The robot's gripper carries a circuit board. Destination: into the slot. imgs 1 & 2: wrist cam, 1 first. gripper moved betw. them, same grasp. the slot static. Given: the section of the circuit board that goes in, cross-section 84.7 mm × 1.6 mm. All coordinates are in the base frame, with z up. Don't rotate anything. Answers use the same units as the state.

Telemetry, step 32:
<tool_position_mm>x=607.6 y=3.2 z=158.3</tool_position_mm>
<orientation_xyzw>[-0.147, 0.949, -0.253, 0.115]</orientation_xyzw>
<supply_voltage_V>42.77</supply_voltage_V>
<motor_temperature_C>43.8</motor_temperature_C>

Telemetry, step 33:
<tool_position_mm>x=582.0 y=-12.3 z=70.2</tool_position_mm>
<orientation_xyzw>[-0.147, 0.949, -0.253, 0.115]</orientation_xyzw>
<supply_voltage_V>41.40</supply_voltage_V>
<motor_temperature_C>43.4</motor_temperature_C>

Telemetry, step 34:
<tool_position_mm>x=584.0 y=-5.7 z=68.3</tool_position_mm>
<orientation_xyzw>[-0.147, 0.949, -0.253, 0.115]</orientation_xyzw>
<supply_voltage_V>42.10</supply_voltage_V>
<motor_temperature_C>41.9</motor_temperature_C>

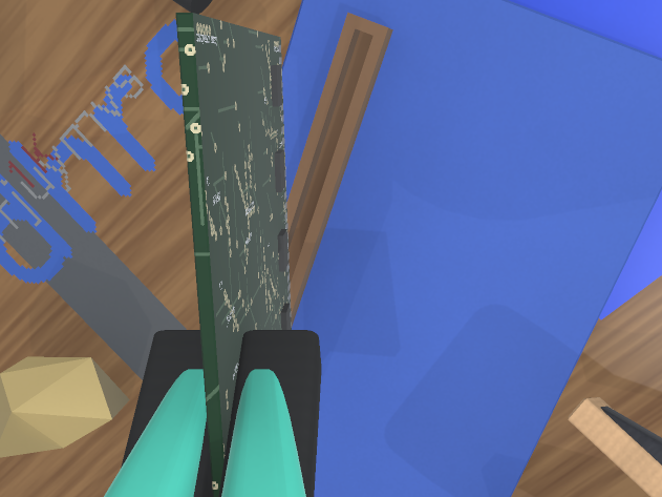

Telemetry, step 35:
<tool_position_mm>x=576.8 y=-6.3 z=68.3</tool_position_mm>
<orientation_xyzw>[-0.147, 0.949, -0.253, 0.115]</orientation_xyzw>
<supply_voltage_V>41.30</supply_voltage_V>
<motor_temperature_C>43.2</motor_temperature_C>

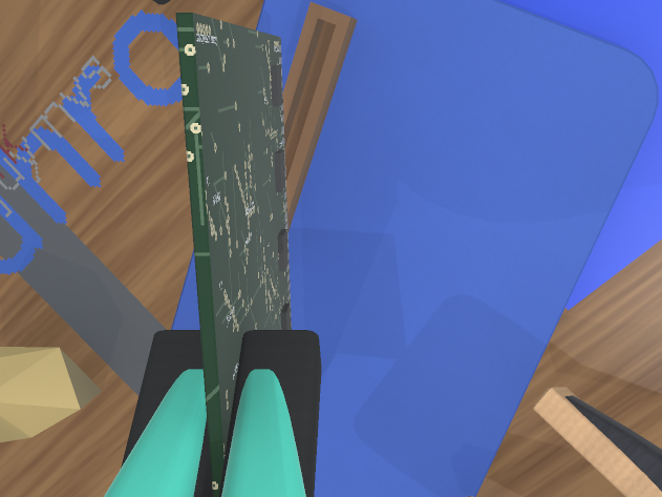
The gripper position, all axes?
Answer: x=576.8 y=-6.3 z=68.3
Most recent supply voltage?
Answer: 41.30 V
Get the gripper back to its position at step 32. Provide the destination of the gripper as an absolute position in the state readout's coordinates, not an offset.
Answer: x=607.6 y=3.2 z=158.3
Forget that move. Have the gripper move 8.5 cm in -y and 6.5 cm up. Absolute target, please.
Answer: x=576.8 y=-91.3 z=133.3
